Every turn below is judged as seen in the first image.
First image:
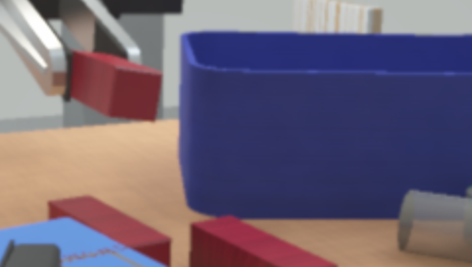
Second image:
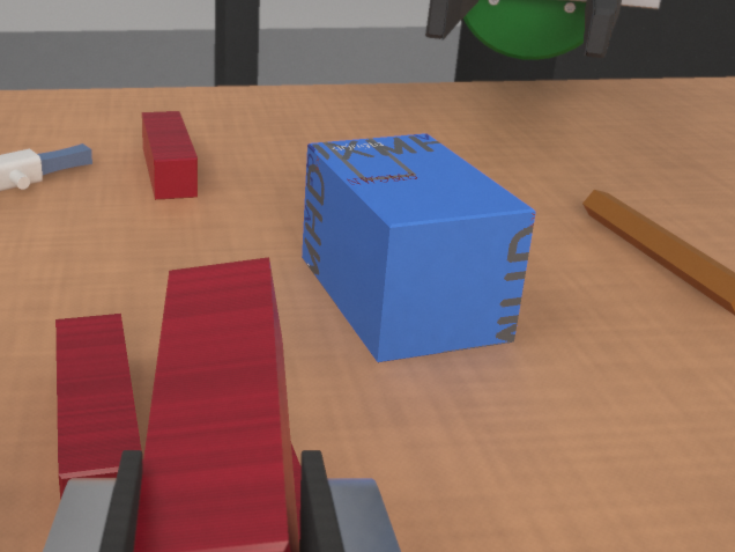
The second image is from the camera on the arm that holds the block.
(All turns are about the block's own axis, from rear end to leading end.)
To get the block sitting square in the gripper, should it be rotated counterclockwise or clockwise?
counterclockwise
